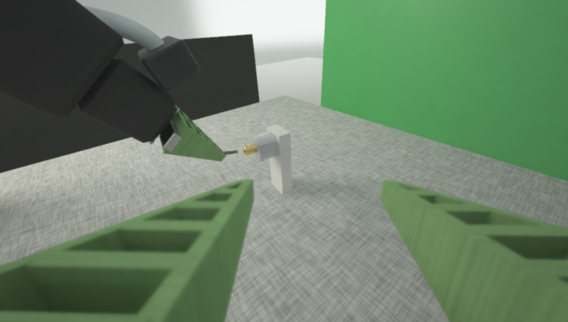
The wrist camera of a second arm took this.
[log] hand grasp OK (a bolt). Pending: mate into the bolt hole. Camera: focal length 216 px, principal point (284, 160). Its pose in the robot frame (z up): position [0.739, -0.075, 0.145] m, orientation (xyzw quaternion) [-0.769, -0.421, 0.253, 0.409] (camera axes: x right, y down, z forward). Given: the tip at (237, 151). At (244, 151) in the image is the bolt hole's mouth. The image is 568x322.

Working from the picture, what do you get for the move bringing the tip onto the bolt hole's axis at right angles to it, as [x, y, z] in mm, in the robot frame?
[1.5, 0.0, -1.5]

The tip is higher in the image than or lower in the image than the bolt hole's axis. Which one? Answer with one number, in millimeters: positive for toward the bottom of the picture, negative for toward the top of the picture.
-2.0

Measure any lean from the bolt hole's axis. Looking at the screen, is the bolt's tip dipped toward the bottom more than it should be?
Yes

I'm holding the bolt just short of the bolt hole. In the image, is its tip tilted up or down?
Down

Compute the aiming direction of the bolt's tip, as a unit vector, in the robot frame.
[-0.13, 0.96, -0.25]

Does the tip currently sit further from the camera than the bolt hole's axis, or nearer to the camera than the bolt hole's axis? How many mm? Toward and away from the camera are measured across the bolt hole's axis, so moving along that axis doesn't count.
Unclear from this view: probably between 7.0 mm nearer and 11.0 mm further. A closer look or another angle would help.

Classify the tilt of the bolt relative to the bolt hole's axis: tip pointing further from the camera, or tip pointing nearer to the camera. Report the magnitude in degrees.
Can't tell exactly from this view: probably between 25.0 degrees nearer and 39.0 degrees further. A closer look or another angle would help.

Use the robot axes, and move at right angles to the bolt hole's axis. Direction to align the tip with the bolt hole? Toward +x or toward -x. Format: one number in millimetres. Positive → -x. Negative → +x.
-1.5
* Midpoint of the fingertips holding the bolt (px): (221, 155)
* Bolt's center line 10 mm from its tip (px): (228, 152)
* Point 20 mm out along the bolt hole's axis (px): (227, 156)
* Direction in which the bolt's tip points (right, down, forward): [0.76, -0.14, 0.63]
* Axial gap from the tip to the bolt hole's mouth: 7.8 mm
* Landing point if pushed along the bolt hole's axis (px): (243, 149)
